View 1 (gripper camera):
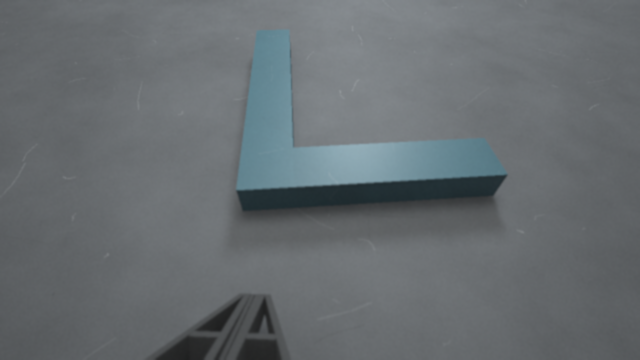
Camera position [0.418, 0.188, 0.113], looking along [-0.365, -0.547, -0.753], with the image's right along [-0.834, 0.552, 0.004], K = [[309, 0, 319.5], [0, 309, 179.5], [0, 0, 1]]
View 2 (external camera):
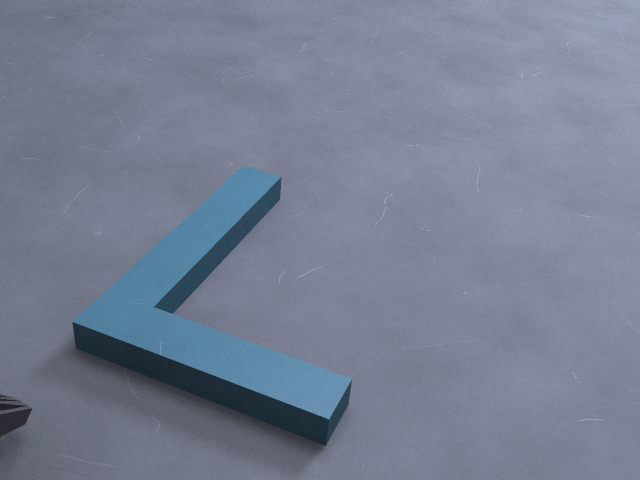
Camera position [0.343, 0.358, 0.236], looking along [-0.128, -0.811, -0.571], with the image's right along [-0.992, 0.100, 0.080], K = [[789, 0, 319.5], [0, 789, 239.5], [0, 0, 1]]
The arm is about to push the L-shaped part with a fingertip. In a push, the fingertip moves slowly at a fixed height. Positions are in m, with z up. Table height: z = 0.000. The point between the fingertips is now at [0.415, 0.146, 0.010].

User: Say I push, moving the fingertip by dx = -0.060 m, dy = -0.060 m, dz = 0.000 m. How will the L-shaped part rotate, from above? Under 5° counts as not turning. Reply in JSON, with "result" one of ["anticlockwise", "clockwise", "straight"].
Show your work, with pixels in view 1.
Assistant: The push goes from [255, 303] to [311, 135].
In view 1, it goes mostly up.
The center of mass is at [311, 121].
The push's line passes through the center of mass.
Pushing up, through the center of mass, slides it with almost no turn.
Answer: {"result": "straight"}
